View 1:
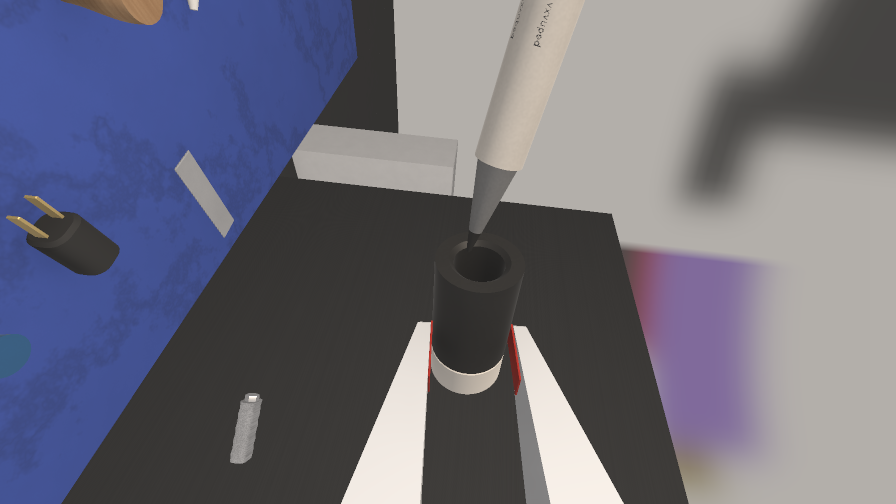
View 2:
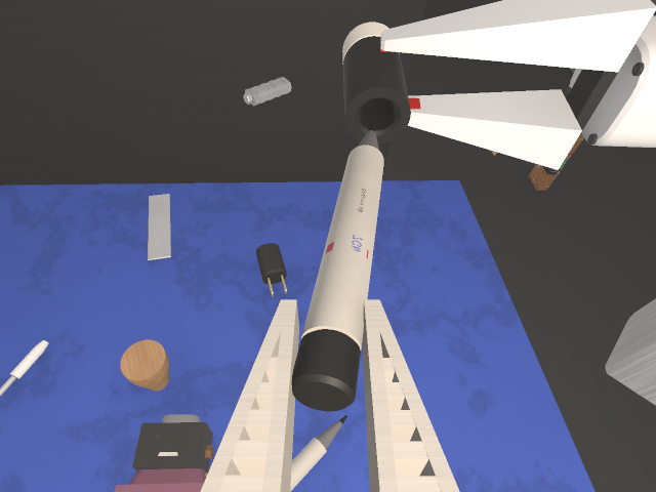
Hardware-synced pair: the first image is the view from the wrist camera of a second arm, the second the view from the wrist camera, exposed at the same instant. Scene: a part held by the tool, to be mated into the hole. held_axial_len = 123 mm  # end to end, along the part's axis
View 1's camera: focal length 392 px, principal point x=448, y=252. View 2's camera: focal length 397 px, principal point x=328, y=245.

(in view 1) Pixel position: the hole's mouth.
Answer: x=480, y=259

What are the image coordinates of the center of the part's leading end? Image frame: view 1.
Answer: x=468, y=250

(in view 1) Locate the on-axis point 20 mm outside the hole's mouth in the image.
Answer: x=487, y=205

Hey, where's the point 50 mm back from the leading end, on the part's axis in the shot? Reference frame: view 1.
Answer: x=525, y=80

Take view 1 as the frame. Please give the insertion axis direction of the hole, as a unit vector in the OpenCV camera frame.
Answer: [-0.05, 0.75, 0.66]

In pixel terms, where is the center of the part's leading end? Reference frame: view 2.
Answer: x=372, y=127

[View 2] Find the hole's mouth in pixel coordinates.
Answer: x=377, y=117

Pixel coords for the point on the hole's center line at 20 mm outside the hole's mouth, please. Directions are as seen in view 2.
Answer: x=381, y=148

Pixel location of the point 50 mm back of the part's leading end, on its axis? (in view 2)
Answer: x=360, y=192

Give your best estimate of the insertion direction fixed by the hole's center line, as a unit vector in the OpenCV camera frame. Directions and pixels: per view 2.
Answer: [0.00, -0.80, 0.60]

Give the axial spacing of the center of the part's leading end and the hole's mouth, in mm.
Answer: 1.7 mm

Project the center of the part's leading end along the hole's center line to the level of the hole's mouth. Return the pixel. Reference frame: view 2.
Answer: x=372, y=124

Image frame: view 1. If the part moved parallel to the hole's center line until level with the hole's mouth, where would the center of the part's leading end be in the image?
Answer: x=468, y=254

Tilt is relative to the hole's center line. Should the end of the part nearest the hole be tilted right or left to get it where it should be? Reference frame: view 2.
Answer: left

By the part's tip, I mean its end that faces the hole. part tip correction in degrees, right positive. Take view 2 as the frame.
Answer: -7

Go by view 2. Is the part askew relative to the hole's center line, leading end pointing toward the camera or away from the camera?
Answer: away

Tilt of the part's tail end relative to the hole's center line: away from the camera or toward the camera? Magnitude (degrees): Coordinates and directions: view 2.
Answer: toward, 13°

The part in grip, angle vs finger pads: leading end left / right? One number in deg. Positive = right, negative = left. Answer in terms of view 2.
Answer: 9

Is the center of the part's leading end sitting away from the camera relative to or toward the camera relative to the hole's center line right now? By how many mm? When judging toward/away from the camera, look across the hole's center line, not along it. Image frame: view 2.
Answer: away, 3.2 mm

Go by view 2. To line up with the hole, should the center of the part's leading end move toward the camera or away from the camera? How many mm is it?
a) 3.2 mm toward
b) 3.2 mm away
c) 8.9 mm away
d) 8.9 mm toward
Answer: a
